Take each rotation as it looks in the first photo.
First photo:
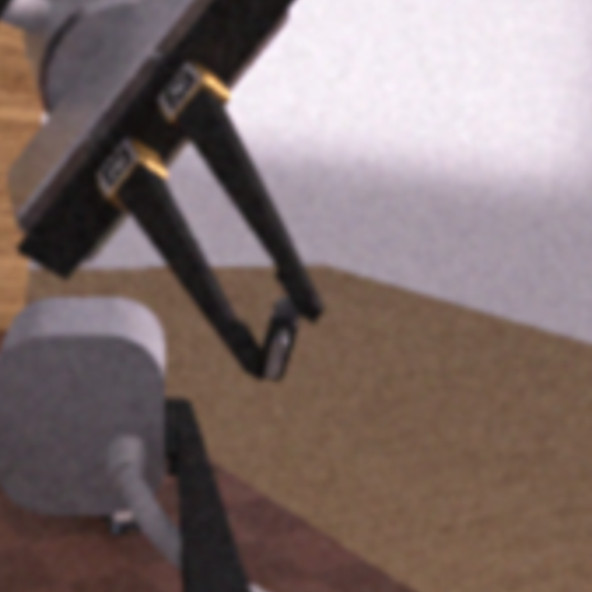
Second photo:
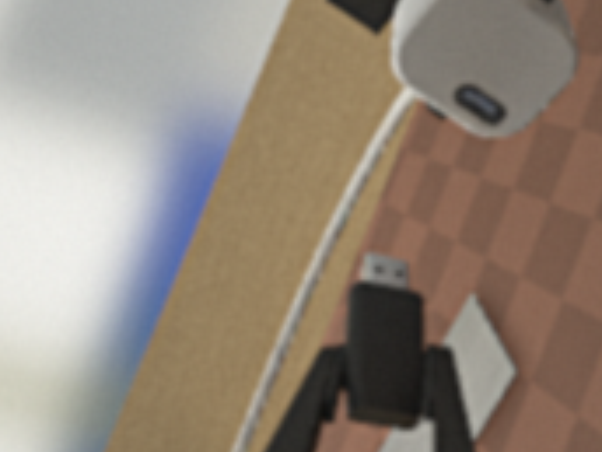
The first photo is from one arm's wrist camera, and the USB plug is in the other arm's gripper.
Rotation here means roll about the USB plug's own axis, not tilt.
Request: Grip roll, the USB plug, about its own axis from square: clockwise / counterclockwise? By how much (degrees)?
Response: 24° counterclockwise
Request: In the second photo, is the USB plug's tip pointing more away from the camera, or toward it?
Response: Away
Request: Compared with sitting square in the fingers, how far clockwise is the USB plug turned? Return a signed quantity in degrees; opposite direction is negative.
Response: -24
